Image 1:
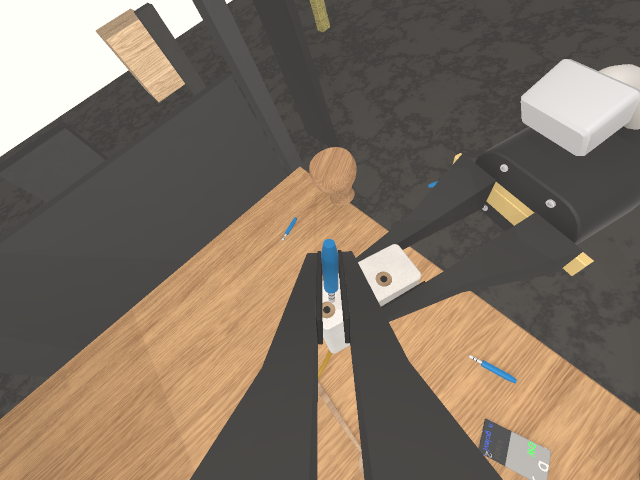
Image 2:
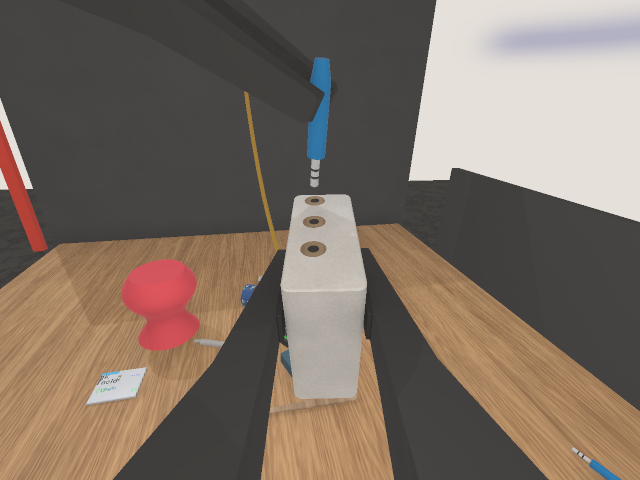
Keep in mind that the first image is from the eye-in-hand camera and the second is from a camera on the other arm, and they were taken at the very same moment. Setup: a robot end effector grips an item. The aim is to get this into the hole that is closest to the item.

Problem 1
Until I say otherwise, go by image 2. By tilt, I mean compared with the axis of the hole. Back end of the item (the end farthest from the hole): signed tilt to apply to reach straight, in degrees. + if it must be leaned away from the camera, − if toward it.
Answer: 6°
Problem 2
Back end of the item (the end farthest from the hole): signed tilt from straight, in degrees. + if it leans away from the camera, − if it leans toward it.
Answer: -6°
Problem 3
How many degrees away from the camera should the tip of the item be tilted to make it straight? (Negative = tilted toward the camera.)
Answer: -6°
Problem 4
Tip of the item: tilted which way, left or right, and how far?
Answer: 5° to the left
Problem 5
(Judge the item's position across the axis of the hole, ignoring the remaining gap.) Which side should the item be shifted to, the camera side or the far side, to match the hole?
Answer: The far side, 3.9 mm.
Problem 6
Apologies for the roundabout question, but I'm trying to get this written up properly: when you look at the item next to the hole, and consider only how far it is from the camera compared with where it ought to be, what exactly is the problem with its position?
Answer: It's too close to the camera
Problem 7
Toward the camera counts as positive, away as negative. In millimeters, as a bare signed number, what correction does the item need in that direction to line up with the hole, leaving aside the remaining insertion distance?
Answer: -3.9
